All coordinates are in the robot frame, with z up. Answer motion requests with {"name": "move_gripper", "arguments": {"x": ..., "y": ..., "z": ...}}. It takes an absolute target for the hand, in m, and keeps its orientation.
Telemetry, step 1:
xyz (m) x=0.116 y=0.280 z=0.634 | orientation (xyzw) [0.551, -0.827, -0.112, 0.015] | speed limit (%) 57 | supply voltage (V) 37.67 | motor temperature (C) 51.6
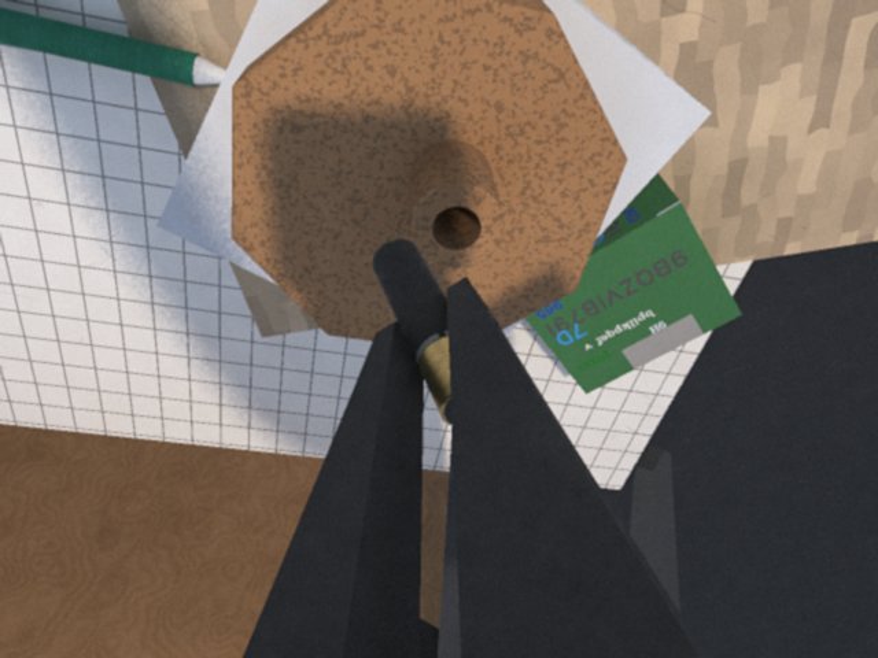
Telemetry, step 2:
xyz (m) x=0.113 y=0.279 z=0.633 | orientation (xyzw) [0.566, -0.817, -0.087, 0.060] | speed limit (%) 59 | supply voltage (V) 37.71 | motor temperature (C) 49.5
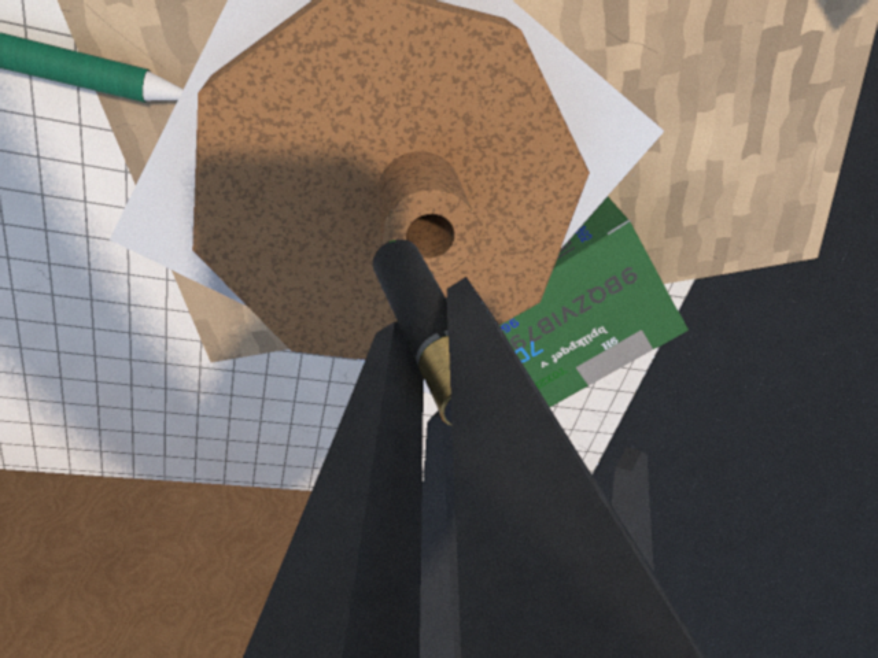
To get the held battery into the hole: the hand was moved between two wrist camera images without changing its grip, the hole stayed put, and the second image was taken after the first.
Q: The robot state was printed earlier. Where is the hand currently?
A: x=0.113 y=0.279 z=0.633
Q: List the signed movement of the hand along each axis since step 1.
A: x=-0.003 y=-0.001 z=-0.001
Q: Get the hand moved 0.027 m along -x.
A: {"name": "move_gripper", "arguments": {"x": 0.086, "y": 0.279, "z": 0.633}}
